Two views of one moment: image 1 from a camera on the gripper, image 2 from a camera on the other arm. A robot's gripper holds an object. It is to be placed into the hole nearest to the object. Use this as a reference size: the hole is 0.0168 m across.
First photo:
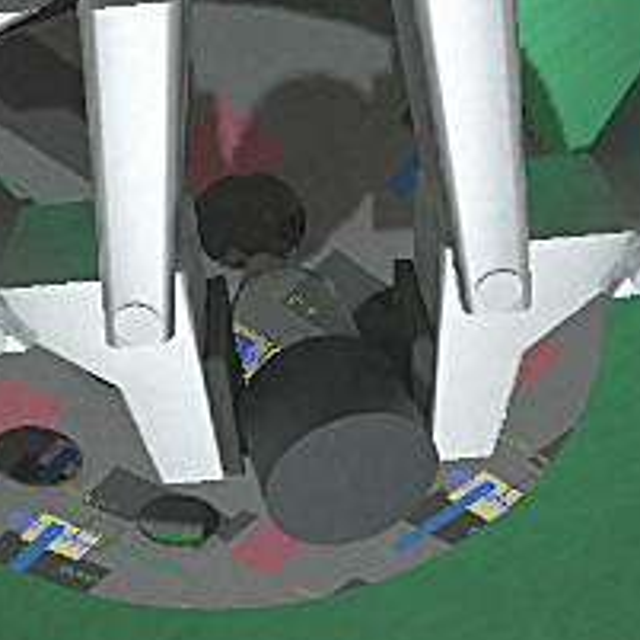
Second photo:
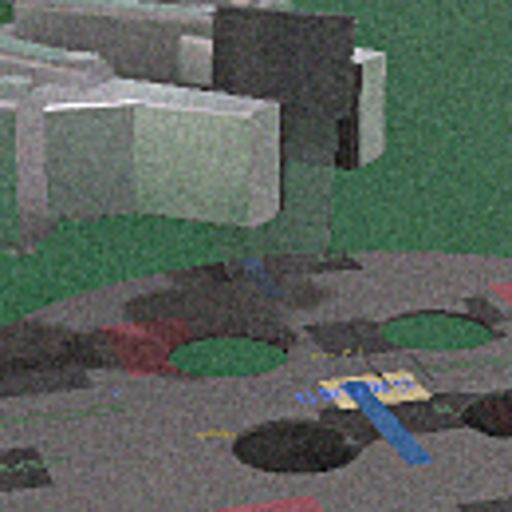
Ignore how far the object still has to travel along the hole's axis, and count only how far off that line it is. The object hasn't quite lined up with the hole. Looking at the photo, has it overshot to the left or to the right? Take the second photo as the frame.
It has overshot to the right.

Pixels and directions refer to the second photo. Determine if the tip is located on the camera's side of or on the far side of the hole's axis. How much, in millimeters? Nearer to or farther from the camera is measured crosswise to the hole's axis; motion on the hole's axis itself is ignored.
1.6 mm to the camera's side

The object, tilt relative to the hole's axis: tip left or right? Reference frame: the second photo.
left

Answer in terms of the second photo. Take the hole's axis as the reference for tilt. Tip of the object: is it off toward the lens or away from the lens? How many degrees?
Toward the lens, 11.5°

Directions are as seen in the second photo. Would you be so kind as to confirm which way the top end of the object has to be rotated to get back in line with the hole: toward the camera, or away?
Toward
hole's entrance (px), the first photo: (248, 227)
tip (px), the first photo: (260, 265)
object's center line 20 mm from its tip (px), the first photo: (294, 343)
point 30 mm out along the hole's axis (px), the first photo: (252, 366)
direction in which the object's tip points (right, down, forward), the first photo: [-0.24, -0.61, 0.76]
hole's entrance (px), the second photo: (228, 348)
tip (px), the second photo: (266, 338)
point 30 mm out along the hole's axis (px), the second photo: (229, 143)
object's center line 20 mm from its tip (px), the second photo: (274, 197)
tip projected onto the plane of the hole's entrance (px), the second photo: (265, 352)
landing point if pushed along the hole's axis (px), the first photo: (260, 257)
